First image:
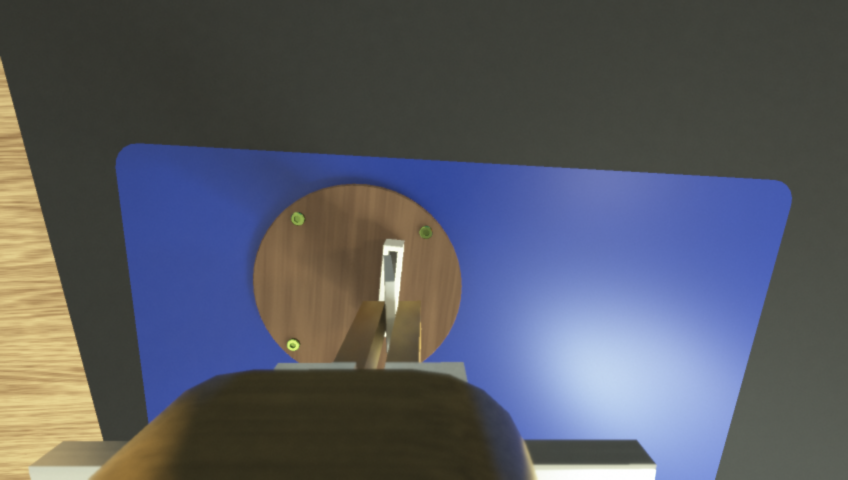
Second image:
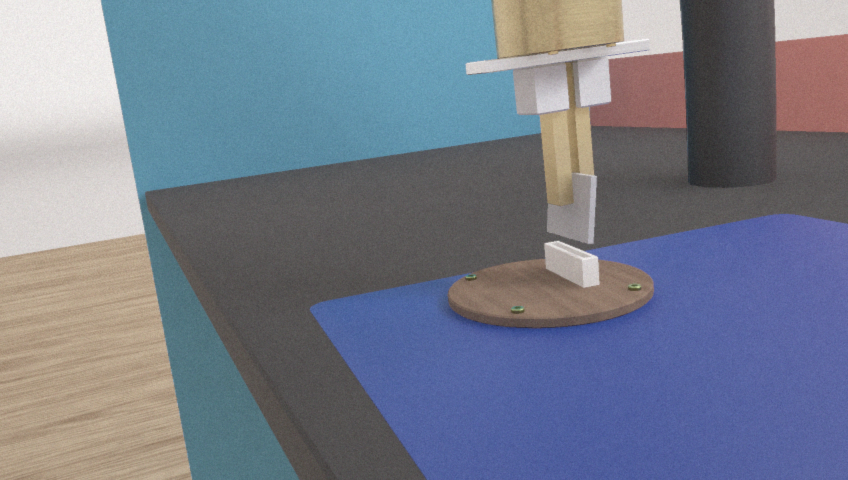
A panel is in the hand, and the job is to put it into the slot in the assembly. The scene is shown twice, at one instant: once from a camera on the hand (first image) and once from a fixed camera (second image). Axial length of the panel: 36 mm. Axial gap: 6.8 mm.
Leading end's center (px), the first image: [388, 297]
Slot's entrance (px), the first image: [388, 292]
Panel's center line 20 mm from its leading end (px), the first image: [389, 316]
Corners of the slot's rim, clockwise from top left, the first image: [388, 250], [397, 251], [389, 332], [380, 332]
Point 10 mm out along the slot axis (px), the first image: [387, 300]
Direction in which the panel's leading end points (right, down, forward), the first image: [-0.14, -0.21, 0.97]
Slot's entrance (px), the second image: [569, 249]
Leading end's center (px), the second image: [569, 237]
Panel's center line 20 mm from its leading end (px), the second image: [570, 201]
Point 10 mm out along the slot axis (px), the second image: [568, 231]
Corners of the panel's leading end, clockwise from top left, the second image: [546, 231], [551, 231], [593, 243], [587, 244]
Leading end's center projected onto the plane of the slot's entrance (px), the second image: [569, 249]
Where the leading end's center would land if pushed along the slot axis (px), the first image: [389, 292]

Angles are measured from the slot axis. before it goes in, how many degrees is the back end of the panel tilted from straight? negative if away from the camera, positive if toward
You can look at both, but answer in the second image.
-3°

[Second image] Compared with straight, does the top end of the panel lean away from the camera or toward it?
away

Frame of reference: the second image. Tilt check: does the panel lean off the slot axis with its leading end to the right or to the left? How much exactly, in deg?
6° left

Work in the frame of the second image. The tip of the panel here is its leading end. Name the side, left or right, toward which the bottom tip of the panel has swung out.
left

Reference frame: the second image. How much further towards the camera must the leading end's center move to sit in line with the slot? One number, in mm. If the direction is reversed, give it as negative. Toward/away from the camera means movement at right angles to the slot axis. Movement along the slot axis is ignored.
0.4

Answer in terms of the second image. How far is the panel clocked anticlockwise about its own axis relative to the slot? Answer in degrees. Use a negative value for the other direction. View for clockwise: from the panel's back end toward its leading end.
7

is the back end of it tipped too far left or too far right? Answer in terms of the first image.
right
